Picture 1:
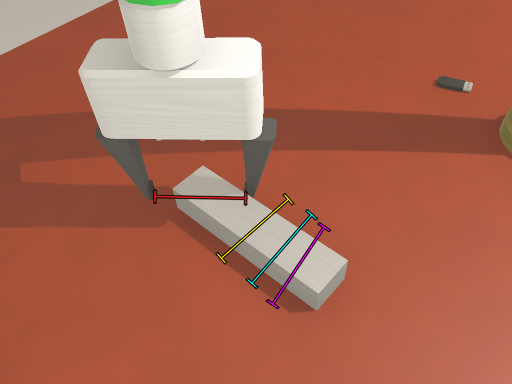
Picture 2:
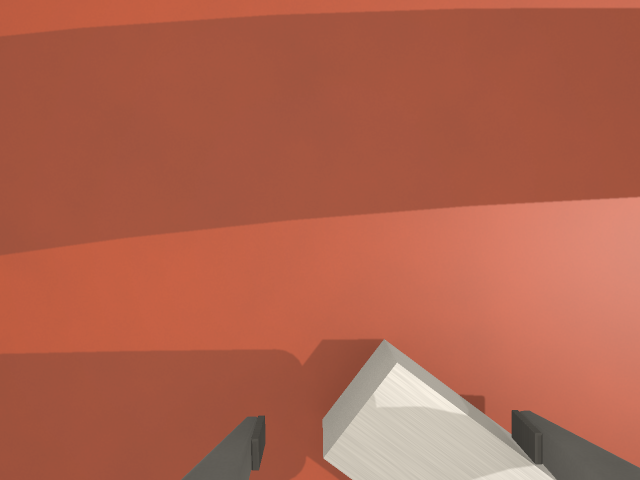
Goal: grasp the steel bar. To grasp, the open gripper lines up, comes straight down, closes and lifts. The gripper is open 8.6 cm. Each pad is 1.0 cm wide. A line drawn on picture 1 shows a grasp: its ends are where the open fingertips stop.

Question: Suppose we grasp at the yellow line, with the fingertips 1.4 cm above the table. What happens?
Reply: It's held firmly, and lifts cleanly.
